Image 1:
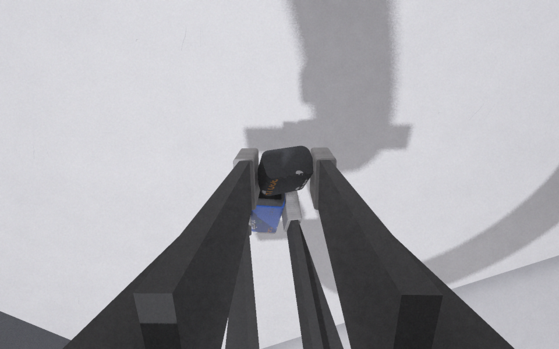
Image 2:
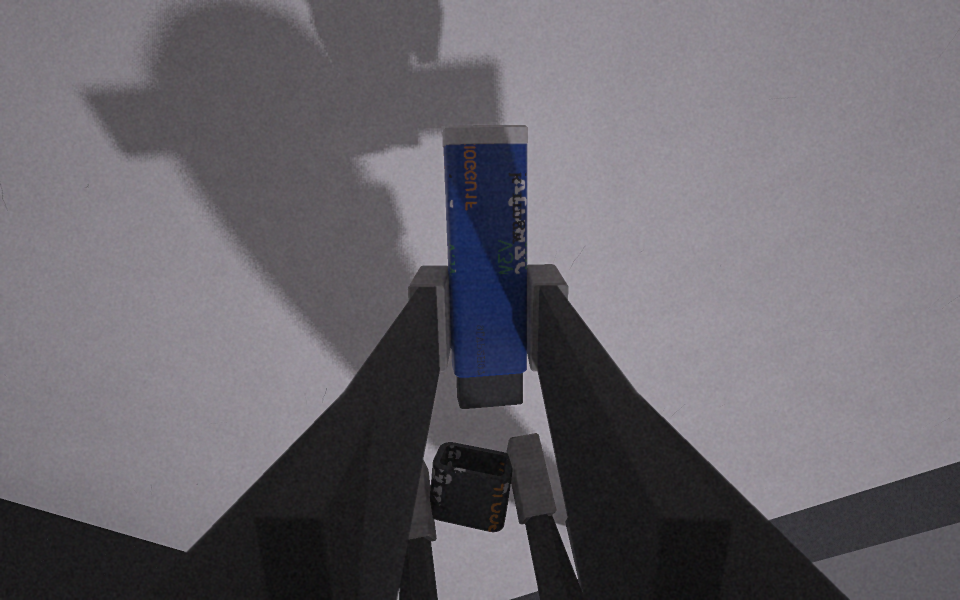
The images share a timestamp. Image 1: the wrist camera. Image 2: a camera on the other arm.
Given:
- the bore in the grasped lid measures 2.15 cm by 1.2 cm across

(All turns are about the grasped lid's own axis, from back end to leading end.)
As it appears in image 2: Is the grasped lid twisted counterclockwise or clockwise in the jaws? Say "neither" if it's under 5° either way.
Clockwise
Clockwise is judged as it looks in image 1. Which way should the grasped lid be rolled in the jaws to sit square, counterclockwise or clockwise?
Clockwise
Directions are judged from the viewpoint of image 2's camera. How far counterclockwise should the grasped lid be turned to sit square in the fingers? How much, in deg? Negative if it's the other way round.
17
